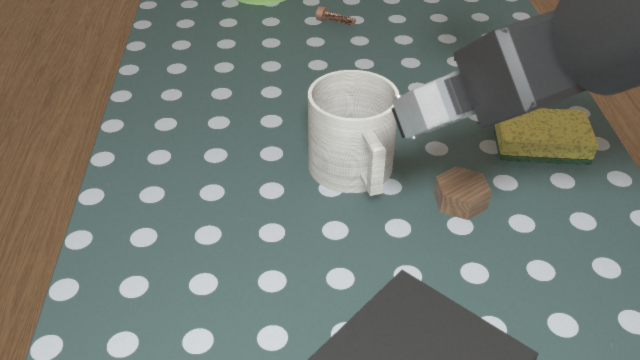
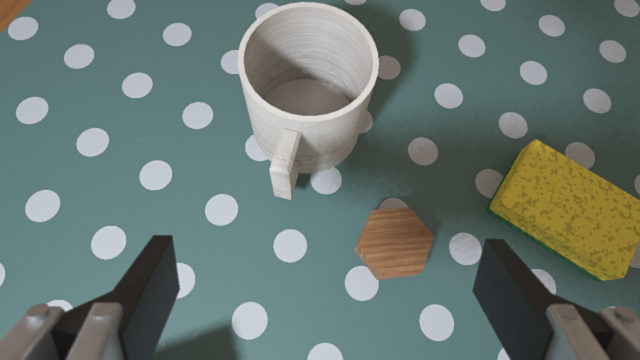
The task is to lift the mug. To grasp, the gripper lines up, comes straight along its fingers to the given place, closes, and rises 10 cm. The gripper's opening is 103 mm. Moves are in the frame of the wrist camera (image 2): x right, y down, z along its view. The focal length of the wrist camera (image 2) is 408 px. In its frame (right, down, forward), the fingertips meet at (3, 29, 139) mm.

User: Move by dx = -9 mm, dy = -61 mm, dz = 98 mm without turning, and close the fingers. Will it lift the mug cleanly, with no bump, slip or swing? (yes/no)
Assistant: no

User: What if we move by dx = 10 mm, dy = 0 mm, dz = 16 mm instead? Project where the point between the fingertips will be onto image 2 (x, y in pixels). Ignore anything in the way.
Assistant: (354, 255)

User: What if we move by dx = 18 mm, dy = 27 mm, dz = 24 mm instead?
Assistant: (374, 319)
